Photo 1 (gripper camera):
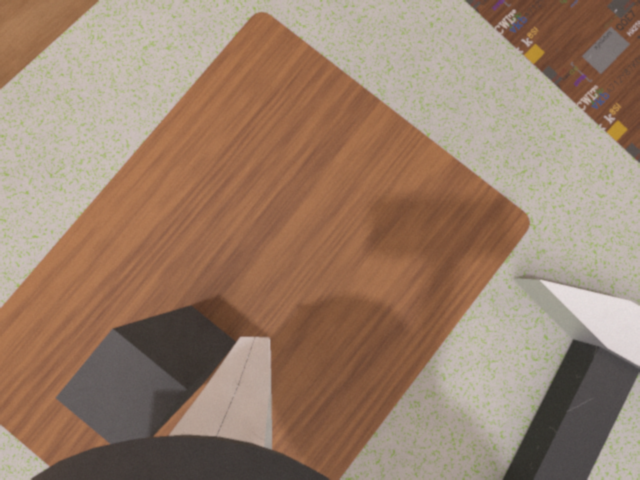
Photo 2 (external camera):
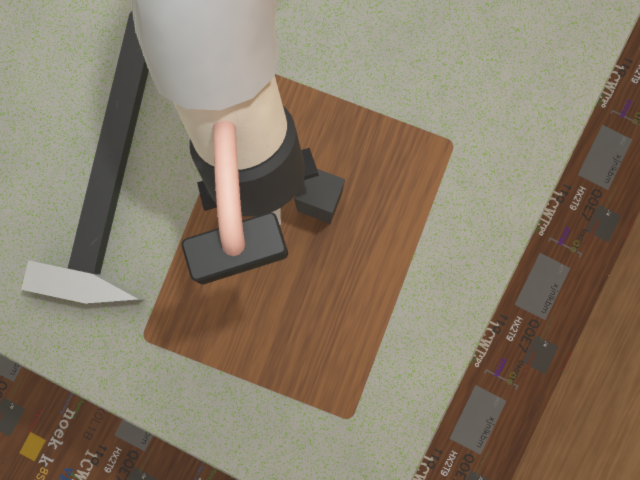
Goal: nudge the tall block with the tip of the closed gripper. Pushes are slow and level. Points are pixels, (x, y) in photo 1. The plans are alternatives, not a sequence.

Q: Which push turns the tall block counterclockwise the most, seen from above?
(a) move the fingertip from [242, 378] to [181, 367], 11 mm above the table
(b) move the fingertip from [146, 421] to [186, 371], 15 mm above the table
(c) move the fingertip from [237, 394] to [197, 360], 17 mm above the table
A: (b)

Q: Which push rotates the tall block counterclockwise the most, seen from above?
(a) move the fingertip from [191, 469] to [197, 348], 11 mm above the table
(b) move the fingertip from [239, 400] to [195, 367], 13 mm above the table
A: (a)
